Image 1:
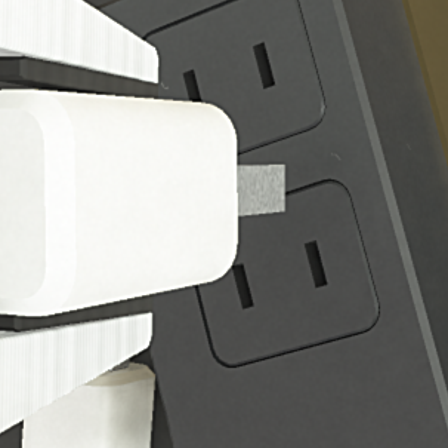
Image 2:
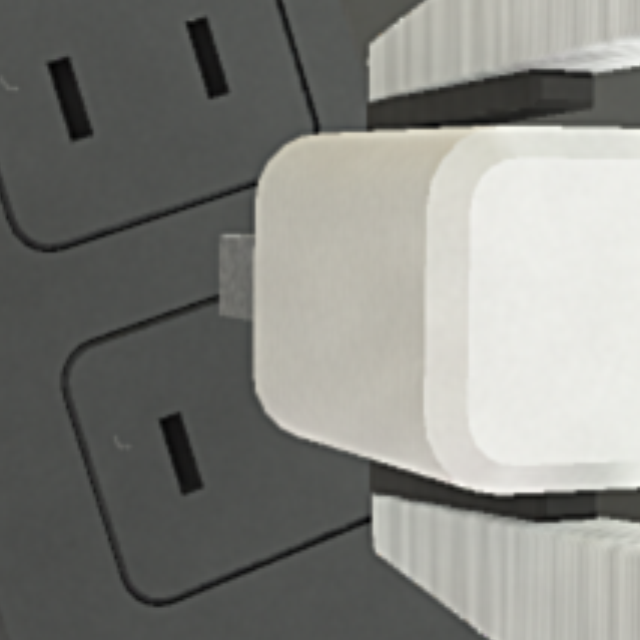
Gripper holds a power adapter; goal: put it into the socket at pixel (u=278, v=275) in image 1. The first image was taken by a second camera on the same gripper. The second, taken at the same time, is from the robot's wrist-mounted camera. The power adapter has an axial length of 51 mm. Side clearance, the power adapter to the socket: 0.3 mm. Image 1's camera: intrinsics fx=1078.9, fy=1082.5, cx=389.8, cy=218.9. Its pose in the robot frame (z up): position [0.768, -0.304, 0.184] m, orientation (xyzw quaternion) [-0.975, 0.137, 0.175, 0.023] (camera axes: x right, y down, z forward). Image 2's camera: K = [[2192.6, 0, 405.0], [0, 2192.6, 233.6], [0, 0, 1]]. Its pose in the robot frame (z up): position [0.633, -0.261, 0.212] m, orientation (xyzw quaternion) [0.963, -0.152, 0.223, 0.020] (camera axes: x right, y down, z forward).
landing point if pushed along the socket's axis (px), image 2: (245, 276)
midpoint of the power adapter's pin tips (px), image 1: (241, 186)
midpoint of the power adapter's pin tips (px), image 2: (302, 274)
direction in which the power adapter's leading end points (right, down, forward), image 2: [-0.40, -0.03, 0.92]
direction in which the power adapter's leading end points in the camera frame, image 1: [0.39, -0.06, 0.92]
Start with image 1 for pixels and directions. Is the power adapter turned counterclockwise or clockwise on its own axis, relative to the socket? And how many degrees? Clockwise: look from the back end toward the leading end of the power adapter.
18° clockwise
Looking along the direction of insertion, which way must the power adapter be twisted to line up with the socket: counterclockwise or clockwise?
counterclockwise
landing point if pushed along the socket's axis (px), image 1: (280, 189)
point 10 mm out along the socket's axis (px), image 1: (247, 278)
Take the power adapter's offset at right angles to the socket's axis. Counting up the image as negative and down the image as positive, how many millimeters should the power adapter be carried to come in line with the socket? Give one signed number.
+13 mm
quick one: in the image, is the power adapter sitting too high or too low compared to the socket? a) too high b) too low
a
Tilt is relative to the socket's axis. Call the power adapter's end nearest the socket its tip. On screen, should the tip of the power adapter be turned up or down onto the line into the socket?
down
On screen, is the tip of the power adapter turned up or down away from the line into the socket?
up
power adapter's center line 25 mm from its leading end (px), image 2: (429, 289)
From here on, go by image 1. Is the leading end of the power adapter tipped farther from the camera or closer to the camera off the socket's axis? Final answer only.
closer
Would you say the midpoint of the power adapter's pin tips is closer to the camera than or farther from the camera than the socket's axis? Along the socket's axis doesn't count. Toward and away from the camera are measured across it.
closer
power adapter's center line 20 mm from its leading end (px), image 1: (157, 191)
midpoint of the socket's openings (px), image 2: (248, 428)
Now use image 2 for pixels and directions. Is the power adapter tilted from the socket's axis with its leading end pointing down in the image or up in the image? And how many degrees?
3° up
